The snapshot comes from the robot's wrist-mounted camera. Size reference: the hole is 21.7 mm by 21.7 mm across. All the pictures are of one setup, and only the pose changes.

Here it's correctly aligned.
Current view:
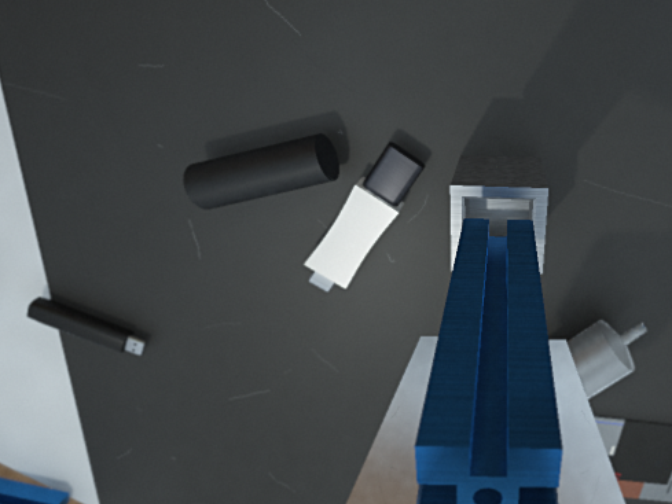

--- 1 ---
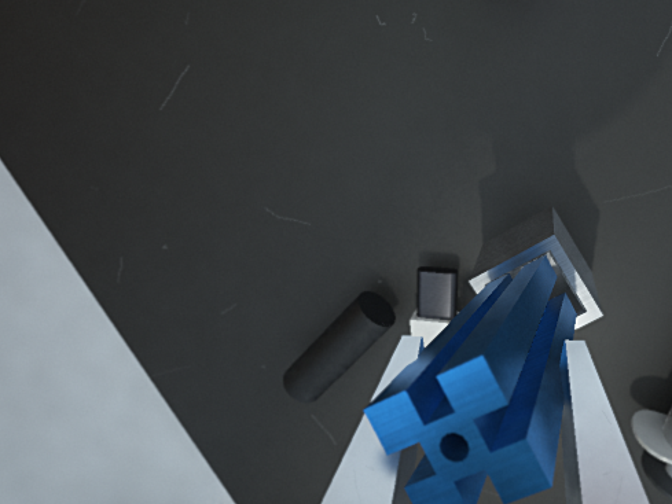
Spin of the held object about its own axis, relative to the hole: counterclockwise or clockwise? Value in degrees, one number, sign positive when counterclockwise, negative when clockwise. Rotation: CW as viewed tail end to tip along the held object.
-2
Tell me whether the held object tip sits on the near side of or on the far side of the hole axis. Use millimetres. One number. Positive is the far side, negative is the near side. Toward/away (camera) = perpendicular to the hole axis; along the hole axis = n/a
-1.7
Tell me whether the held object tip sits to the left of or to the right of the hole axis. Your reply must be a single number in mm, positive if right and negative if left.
-1.2
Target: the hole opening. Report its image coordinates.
(535, 298)

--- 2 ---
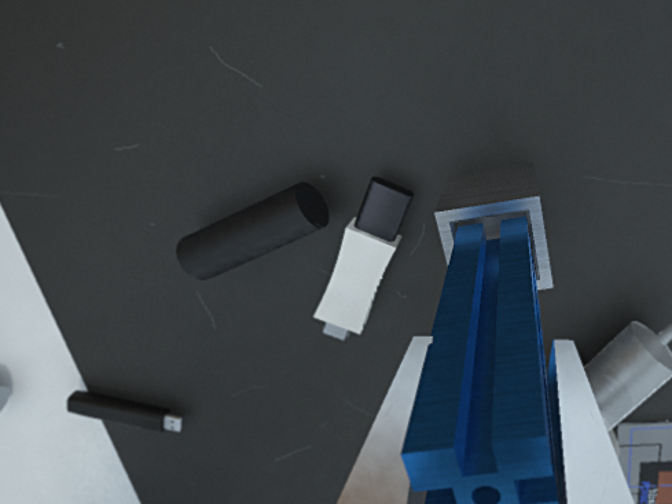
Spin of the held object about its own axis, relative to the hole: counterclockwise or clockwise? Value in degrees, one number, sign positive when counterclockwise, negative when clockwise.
0
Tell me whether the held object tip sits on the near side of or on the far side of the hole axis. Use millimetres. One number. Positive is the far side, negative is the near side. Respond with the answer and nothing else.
0.0
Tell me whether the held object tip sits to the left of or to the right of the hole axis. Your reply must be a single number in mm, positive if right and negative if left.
0.6
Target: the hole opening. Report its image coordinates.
(495, 251)
